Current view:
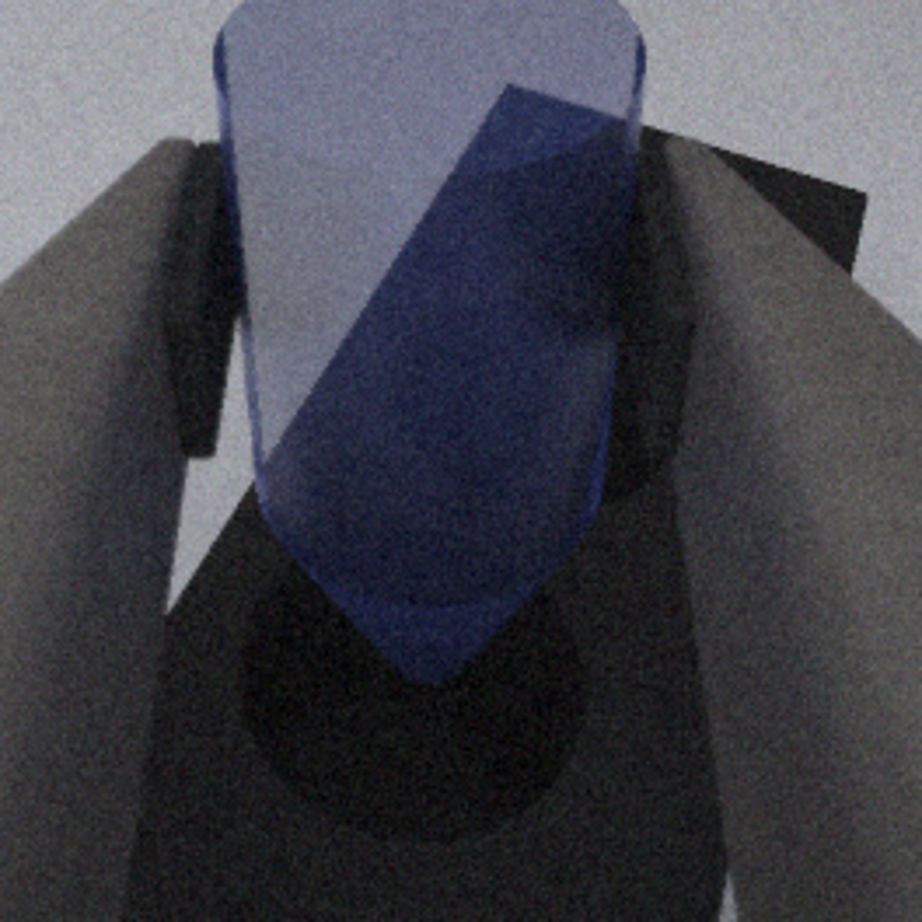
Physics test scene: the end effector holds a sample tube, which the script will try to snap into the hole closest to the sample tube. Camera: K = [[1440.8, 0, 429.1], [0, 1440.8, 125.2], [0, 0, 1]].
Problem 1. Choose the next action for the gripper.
Swing the sample tube's top 7 degrees to the right, pivoting on its bottom. Move the sample tube 1.9 mm nearer to the camera. Then guide it straight in.
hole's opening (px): [413, 669]
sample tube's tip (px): [429, 650]
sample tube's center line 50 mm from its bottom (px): [429, 212]
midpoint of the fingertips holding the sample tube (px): [429, 211]
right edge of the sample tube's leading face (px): [467, 655]
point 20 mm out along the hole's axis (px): [441, 521]
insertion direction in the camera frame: [-0.12, 0.81, 0.57]
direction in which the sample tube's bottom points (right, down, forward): [0.00, 0.82, 0.58]
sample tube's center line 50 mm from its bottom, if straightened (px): [515, 217]
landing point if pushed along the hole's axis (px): [428, 653]
